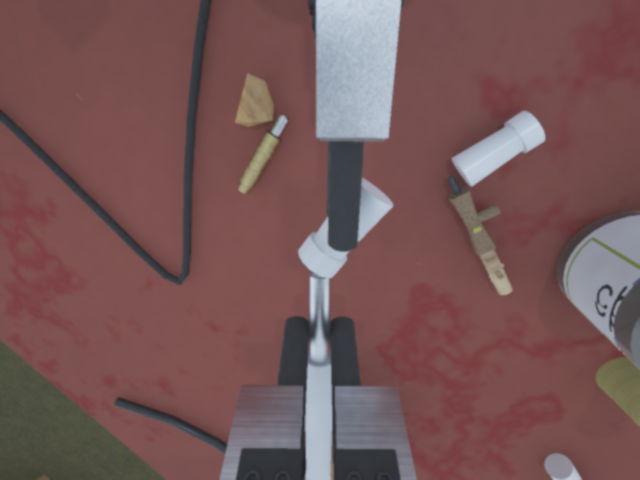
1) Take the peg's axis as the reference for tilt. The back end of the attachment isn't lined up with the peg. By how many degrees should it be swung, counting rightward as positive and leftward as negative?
-34°
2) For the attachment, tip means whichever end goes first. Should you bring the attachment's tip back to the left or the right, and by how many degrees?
The right, 34°
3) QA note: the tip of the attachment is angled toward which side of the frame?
Left
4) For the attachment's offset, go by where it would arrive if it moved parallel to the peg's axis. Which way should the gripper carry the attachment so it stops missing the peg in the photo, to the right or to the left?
It should carry it to the right.
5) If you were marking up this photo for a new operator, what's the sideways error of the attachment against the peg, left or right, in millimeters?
Left, 1 mm
